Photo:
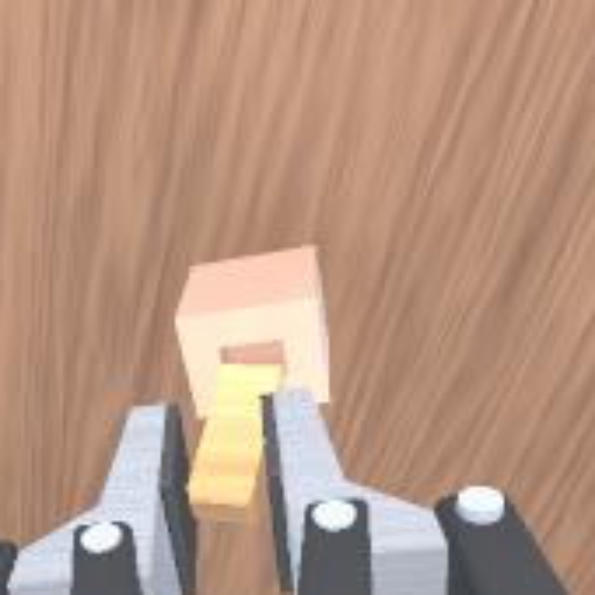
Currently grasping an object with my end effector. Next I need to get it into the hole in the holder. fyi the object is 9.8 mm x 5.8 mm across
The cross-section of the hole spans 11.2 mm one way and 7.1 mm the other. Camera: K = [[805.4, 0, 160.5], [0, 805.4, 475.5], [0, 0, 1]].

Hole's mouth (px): x=253, y=361
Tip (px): x=254, y=374
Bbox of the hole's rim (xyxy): [218, 338, 288, 383]
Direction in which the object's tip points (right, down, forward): [0.25, -0.81, 0.53]
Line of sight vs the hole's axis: 28 deg
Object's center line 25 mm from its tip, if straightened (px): x=244, y=460
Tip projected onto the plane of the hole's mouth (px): x=257, y=352
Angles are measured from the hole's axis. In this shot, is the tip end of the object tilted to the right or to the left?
It's tilted to the right.
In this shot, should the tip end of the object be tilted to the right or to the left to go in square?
It should be tilted to the left.
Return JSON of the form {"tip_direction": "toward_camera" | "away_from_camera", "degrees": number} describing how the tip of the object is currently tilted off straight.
{"tip_direction": "toward_camera", "degrees": 20}
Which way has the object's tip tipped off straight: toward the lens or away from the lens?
Toward the lens, by 20°.
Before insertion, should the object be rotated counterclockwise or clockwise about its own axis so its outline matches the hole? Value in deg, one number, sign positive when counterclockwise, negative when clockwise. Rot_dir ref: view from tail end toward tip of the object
4
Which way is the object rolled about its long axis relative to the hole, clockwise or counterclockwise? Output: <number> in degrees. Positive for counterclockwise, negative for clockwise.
-4
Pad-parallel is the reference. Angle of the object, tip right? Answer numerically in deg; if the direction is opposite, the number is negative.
15
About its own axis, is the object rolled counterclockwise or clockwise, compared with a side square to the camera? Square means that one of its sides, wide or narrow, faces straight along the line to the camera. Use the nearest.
Counterclockwise
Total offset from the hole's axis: 2 mm
